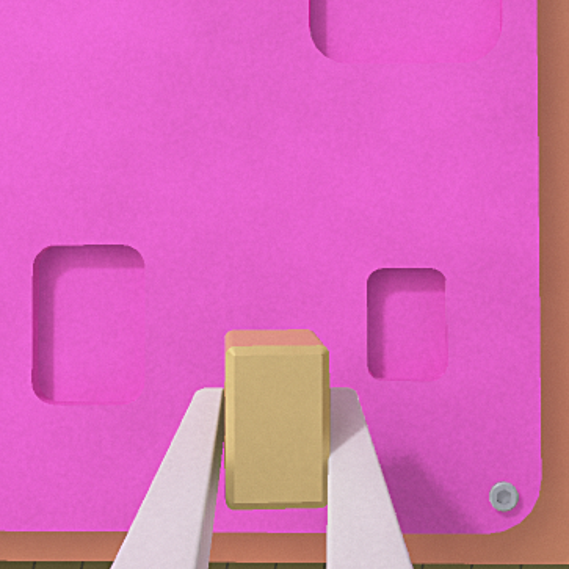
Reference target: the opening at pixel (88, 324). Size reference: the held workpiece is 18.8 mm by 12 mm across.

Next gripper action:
Swing the held workpiece's tail end 8 degrees left, pivoting on its leading end. Shift the held workpiece 29 mm left and 9 mm up in the image. Then push it straight in.
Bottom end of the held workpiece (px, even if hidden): [270, 400]
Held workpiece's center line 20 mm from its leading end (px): [276, 424]
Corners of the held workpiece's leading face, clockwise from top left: [231, 336], [308, 336], [308, 463], [231, 465]
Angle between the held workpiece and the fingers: 28 degrees
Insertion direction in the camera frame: [0.04, 0.05, 1.00]
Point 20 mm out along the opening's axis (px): [52, 335]

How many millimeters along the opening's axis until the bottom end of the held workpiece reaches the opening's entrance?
Hard to tell from nearly end-on: roughly 6 to 26 mm. A look from the side would settle it.
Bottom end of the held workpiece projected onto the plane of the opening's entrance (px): [282, 383]
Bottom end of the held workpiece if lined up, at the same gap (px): [55, 334]
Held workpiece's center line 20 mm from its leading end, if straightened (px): [253, 422]
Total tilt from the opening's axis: 8 degrees
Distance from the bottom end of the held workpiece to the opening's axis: 30 mm
